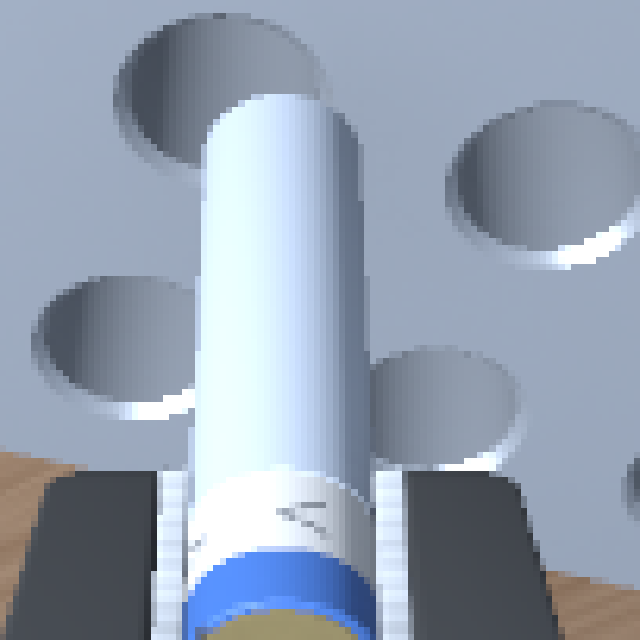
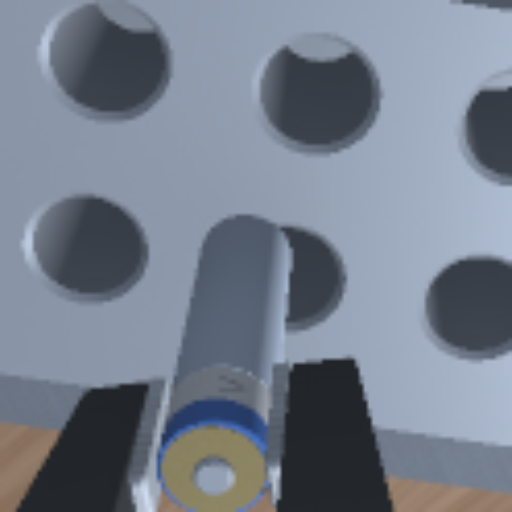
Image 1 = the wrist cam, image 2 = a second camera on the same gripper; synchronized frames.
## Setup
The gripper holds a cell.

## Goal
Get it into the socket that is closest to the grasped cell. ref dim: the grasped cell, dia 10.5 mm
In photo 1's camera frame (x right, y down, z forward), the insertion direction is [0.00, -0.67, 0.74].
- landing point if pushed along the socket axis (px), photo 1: (282, 151)
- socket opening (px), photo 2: (284, 279)
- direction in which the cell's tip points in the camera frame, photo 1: [0.00, -0.67, 0.74]
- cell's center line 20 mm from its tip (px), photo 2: (233, 339)
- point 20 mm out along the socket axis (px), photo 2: (277, 366)
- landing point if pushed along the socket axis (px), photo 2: (246, 253)
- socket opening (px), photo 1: (223, 104)
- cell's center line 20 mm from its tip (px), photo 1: (282, 357)
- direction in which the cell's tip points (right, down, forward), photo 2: [-0.01, -0.43, 0.90]

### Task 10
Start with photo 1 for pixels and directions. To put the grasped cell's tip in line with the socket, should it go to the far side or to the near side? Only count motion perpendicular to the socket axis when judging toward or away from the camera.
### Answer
near side

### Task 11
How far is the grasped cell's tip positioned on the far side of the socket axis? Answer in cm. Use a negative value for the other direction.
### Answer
0.39
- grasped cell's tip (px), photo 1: (282, 153)
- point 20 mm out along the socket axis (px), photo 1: (215, 307)

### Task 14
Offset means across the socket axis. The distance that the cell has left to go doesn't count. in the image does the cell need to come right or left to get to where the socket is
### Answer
left
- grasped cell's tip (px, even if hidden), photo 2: (246, 253)

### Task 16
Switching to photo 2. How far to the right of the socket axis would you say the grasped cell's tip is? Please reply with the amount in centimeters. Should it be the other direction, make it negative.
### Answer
-0.48
